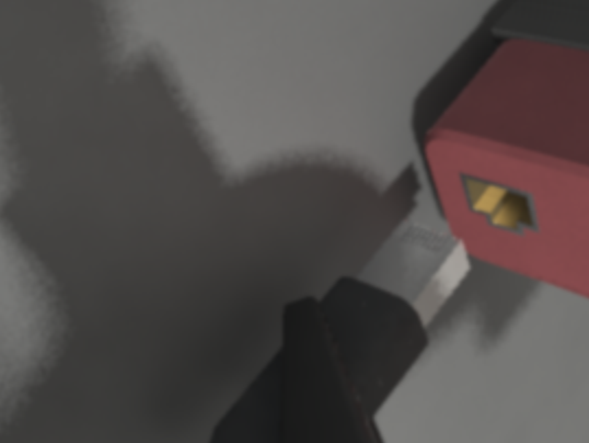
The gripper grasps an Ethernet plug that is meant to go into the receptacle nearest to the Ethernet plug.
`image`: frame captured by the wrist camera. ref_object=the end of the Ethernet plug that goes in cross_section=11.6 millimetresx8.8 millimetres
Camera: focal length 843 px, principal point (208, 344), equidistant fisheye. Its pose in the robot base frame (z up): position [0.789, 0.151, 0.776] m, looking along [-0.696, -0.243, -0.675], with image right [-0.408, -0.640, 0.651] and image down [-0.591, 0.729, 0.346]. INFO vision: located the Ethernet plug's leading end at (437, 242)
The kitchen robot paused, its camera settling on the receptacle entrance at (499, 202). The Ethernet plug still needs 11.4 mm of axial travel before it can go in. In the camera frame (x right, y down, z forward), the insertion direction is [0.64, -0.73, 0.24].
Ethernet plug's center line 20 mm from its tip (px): (366, 333)
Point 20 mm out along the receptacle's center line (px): (434, 288)
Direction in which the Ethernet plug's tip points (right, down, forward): [0.64, -0.73, 0.24]
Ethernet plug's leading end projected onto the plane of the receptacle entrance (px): (473, 196)
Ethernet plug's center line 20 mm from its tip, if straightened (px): (366, 332)
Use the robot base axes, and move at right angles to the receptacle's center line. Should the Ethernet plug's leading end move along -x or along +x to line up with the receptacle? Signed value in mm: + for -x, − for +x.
-0.5
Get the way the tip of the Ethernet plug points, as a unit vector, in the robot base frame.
[0.01, -1.00, 0.00]
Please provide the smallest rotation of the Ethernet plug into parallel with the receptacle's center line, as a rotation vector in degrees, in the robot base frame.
[0, 0, 0]
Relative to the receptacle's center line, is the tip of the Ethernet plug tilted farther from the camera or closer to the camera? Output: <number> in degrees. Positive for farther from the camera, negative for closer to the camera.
0
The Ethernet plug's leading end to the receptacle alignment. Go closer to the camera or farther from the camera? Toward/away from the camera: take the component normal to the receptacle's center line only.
Closer
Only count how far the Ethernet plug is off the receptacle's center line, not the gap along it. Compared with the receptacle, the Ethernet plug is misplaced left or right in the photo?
Left
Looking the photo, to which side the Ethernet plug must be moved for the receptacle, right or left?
Right
